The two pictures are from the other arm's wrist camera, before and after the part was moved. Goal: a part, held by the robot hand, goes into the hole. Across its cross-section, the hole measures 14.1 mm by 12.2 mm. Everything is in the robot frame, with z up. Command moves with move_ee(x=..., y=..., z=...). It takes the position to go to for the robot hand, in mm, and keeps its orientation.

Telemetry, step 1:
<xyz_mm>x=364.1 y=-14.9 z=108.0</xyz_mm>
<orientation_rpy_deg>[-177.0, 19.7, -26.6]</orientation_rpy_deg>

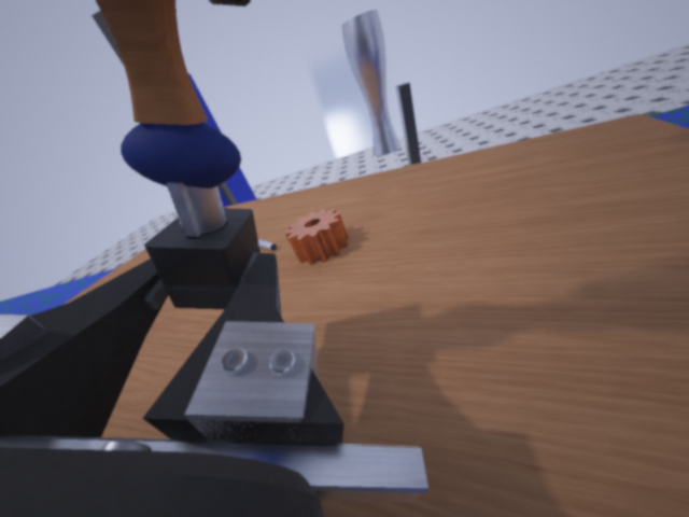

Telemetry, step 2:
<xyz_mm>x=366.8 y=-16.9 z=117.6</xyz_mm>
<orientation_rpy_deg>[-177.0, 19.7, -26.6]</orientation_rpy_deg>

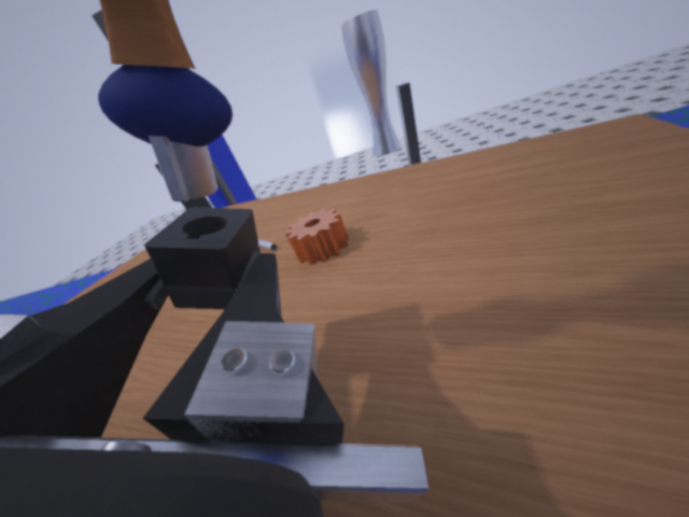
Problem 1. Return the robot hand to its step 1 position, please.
move_ee(x=364.1, y=-14.9, z=108.0)
